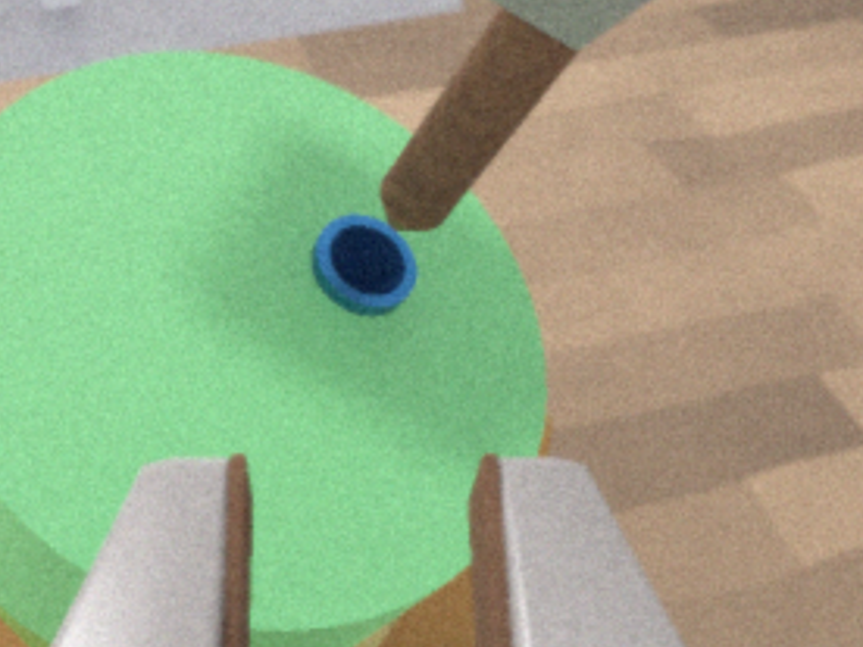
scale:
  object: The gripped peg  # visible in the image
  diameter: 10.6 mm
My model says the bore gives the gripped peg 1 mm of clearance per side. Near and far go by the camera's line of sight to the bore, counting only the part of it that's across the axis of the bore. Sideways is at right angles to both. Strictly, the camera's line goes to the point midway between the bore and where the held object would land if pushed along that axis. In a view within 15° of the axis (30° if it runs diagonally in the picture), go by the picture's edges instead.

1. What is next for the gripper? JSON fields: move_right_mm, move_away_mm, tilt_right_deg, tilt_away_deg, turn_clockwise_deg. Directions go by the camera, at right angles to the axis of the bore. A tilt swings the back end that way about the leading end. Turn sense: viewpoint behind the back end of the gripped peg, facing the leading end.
{"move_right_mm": -0.2, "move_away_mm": -0.7, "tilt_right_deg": 0, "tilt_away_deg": 0, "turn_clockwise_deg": 0}
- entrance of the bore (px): (367, 259)
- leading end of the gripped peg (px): (396, 223)
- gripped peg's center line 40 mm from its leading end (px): (529, 42)
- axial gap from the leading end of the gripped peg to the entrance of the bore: 10 mm
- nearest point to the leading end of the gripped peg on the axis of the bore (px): (393, 225)
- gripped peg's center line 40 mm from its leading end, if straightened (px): (529, 42)
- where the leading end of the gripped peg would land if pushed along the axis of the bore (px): (370, 257)
